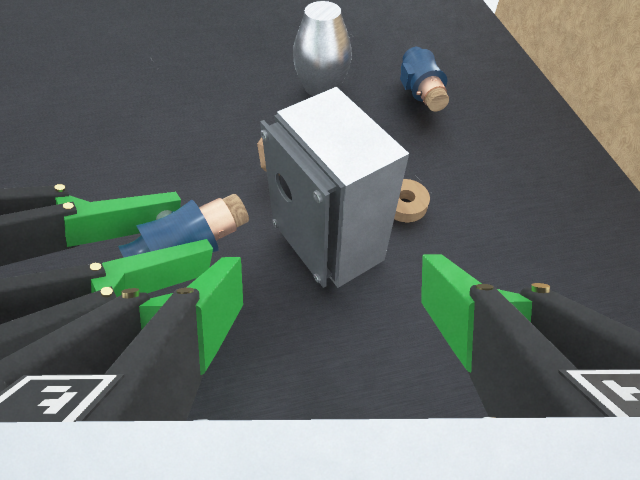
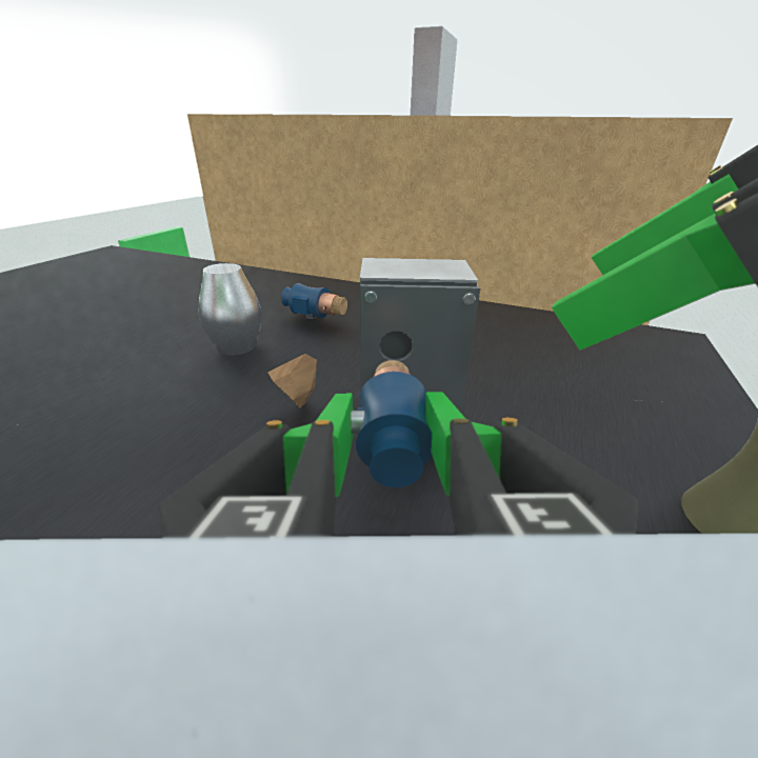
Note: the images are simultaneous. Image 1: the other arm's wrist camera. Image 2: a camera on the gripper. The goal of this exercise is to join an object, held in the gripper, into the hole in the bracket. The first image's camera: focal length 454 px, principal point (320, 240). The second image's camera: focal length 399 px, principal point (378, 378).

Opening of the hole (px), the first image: (283, 188)
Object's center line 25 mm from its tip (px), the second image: (393, 403)
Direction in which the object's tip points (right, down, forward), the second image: [0.00, -0.53, 0.85]
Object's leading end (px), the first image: (241, 207)
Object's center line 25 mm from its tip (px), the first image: (201, 227)

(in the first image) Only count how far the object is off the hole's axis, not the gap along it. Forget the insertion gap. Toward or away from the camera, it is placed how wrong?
Too far away from the camera

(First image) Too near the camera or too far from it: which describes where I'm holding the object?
Too far from it.
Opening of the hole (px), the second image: (396, 346)
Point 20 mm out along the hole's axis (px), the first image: (252, 202)
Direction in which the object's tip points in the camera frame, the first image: [0.83, -0.46, 0.32]
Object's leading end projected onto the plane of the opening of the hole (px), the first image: (281, 188)
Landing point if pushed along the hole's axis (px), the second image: (391, 350)
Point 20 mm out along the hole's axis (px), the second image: (397, 364)
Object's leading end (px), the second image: (392, 374)
